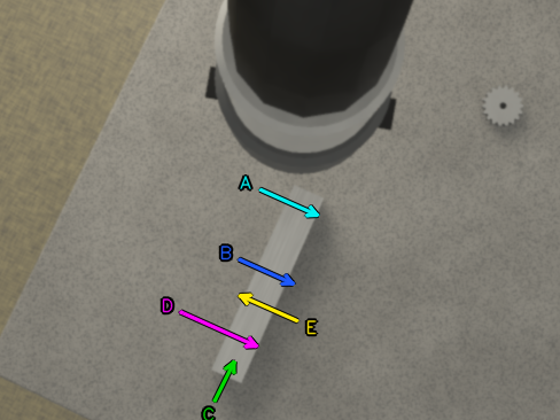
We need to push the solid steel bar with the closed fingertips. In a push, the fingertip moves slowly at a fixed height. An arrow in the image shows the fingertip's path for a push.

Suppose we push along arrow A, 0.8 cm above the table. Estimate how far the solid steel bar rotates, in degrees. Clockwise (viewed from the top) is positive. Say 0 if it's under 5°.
20
